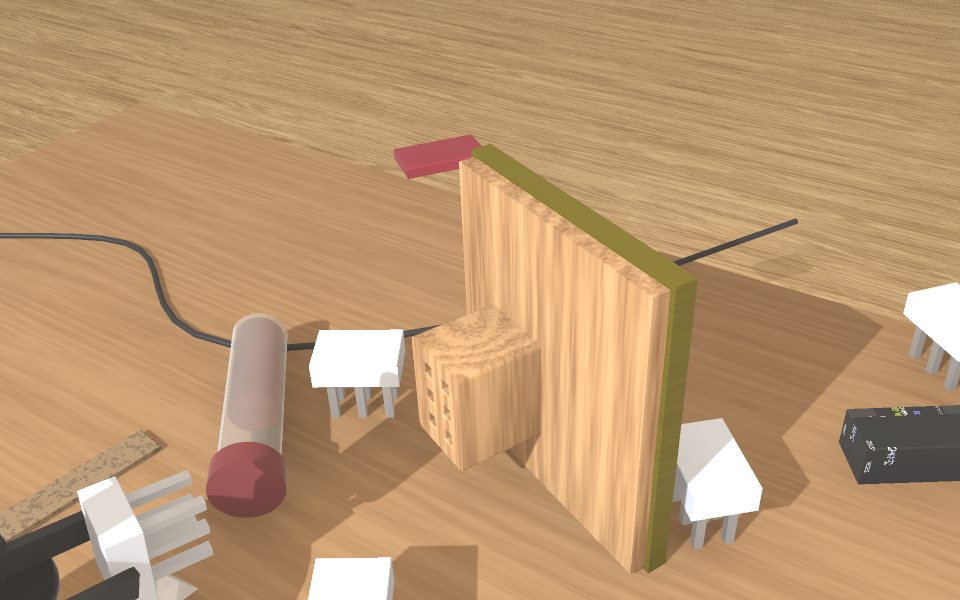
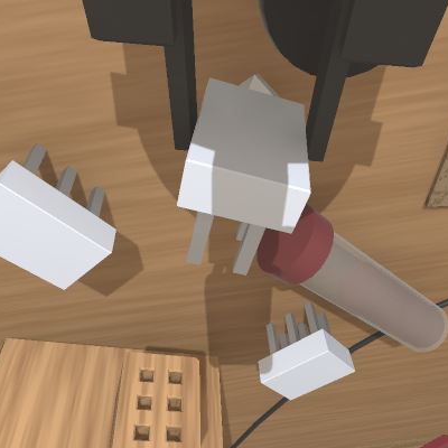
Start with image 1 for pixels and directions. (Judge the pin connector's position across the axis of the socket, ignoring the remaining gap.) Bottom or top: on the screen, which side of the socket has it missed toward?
bottom
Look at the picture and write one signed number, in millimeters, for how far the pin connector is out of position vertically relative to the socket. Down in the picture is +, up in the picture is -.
+1 mm
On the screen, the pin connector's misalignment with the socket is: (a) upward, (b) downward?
(b) downward
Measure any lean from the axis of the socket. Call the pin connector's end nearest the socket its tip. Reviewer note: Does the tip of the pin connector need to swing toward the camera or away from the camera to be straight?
The tip needs to swing 4° toward the camera.
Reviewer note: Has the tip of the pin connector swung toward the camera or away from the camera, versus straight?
The tip has swung 4° away from the camera.
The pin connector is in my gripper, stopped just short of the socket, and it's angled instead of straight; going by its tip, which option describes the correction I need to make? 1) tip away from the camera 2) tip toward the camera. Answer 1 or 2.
2
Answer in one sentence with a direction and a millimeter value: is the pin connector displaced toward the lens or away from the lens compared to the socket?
It is displaced 4 mm away from the lens.
